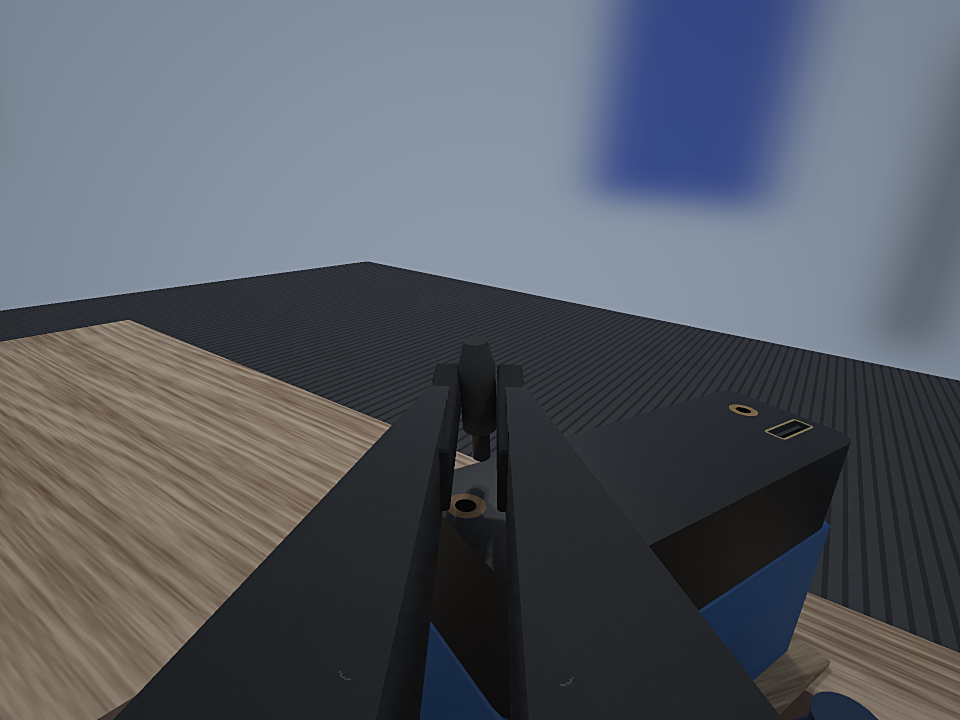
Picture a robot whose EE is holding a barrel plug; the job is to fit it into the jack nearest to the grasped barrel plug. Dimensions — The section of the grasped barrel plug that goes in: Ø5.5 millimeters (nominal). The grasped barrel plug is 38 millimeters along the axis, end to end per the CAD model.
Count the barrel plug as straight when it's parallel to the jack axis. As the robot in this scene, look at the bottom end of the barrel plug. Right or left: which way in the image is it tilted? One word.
right

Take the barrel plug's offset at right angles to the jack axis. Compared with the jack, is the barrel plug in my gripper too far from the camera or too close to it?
It's too far from the camera.

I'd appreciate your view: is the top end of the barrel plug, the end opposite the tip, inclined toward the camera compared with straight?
Yes

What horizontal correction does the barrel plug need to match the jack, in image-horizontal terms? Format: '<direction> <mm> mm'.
left 3.5 mm
